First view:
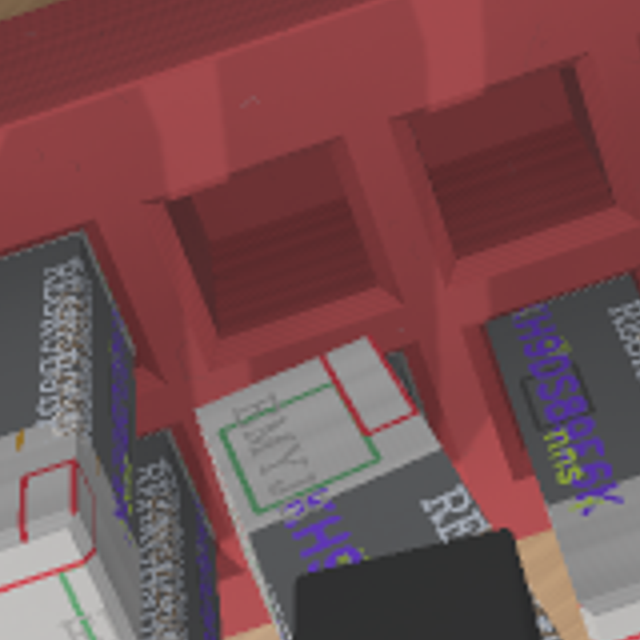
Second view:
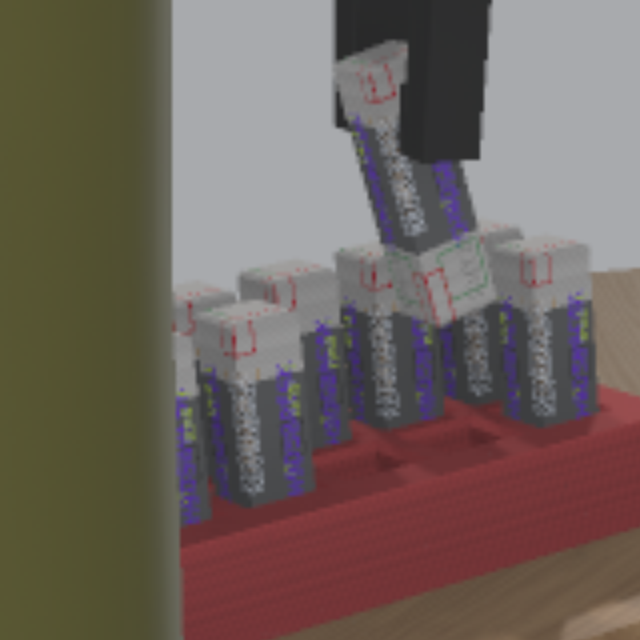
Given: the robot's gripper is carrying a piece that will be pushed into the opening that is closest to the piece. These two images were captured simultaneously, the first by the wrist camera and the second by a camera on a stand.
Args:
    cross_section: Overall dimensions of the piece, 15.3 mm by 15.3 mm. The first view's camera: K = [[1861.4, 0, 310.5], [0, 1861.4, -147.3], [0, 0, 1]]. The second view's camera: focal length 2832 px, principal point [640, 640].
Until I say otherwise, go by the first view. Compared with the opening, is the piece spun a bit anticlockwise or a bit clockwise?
clockwise
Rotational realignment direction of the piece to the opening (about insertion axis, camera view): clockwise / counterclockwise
counterclockwise
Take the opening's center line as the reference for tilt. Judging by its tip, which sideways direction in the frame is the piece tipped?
Left
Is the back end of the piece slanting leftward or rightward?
It slants rightward.
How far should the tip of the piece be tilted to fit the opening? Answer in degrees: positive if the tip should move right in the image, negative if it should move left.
+11°
